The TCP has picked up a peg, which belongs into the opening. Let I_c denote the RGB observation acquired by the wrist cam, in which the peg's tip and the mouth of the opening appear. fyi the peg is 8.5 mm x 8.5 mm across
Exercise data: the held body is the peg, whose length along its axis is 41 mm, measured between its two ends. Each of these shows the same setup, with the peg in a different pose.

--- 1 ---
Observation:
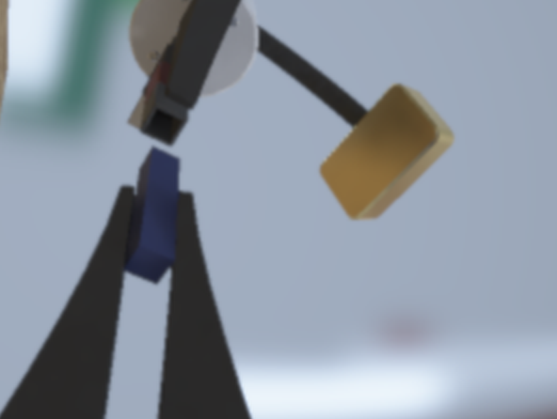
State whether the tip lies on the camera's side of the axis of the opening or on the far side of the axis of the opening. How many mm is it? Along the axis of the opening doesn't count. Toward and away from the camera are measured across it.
camera's side, 0.1 mm
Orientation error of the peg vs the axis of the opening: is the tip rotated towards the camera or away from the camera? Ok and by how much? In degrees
0°
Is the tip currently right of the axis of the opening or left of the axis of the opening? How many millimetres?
left, 0.2 mm

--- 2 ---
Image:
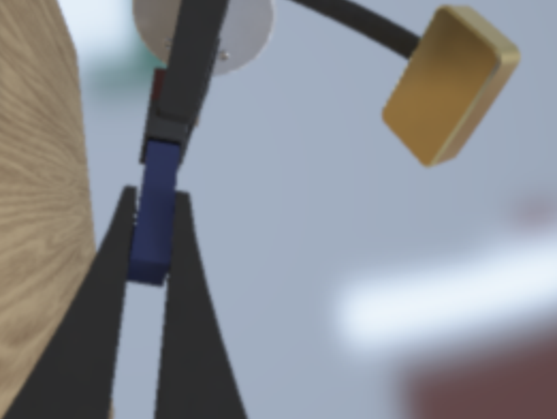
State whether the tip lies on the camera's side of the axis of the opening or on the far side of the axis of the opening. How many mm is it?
far side, 0.1 mm
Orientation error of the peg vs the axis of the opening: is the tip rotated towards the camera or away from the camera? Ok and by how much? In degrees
0°
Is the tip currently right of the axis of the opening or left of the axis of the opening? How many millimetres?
0.0 mm

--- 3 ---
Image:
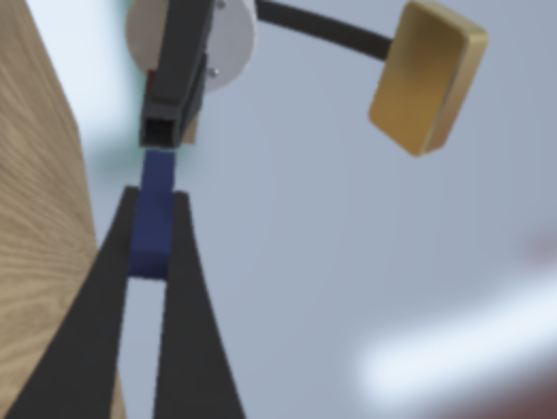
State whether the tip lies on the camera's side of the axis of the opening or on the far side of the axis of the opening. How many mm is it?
far side, 1.1 mm
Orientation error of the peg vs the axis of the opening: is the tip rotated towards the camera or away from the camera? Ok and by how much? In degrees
towards, 1°
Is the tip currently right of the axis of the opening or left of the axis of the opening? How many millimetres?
right, 0.9 mm

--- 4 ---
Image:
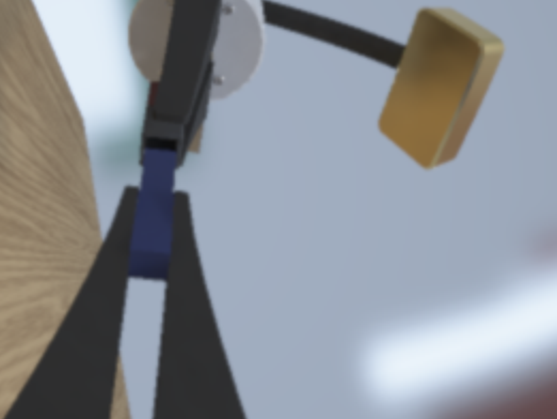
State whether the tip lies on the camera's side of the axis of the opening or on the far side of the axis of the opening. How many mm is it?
0.0 mm
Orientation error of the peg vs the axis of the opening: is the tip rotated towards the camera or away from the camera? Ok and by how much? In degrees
0°
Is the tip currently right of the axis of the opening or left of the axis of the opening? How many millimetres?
0.0 mm

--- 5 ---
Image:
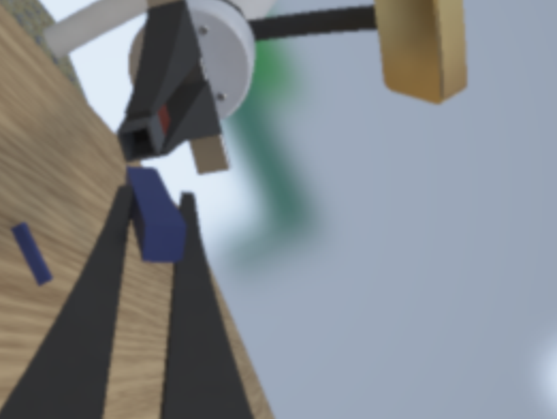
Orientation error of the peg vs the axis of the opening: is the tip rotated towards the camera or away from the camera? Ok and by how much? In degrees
away, 11°
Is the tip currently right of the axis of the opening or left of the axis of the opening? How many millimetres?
right, 4.8 mm

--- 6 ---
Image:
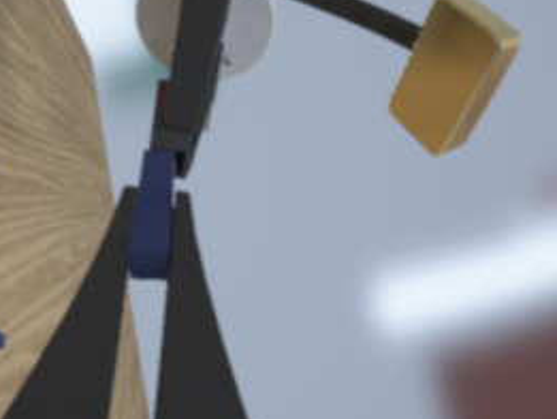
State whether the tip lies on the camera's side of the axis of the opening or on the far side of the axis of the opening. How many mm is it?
camera's side, 3.3 mm
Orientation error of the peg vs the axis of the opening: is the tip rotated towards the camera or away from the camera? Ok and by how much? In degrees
away, 8°
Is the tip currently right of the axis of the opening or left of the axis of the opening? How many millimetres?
left, 2.5 mm

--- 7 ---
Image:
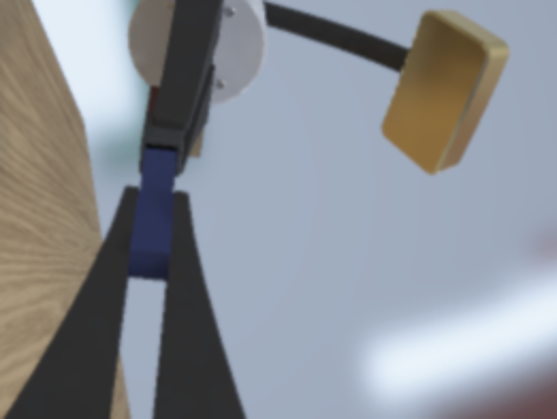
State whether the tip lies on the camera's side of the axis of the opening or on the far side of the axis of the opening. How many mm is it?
far side, 0.1 mm
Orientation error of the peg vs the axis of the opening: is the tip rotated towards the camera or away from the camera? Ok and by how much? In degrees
0°
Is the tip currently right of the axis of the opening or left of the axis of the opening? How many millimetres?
left, 0.2 mm

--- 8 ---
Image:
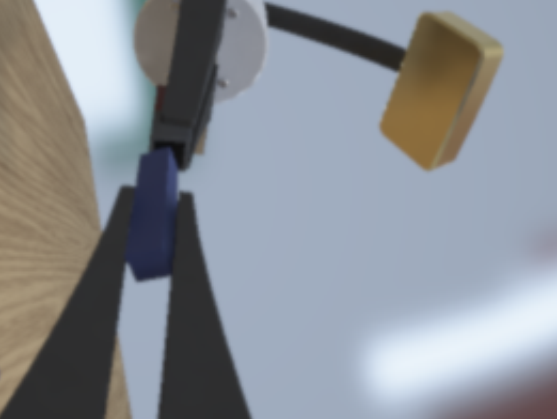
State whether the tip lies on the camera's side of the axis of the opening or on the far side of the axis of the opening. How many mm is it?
camera's side, 2.5 mm
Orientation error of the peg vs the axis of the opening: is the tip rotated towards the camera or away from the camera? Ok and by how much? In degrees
0°
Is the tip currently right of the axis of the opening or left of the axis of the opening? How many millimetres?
left, 2.3 mm
